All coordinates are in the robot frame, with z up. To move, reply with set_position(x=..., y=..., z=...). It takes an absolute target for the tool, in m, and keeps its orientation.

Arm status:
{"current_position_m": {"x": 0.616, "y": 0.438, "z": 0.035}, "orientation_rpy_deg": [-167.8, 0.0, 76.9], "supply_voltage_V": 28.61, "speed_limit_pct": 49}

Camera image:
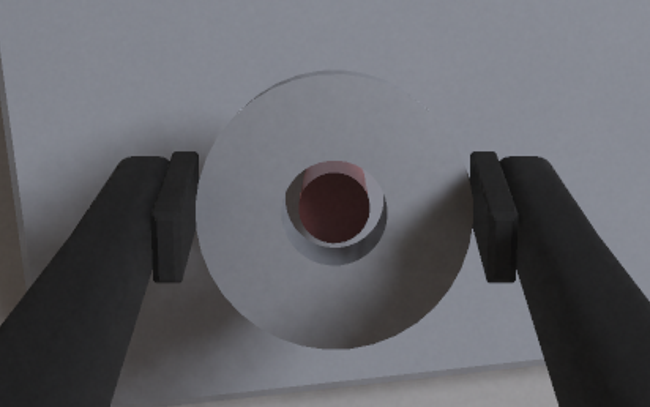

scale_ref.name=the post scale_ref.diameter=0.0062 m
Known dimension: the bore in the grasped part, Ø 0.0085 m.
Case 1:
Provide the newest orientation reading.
[-167.8, 0.0, 76.9]
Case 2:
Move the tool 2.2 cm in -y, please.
set_position(x=0.616, y=0.416, z=0.035)
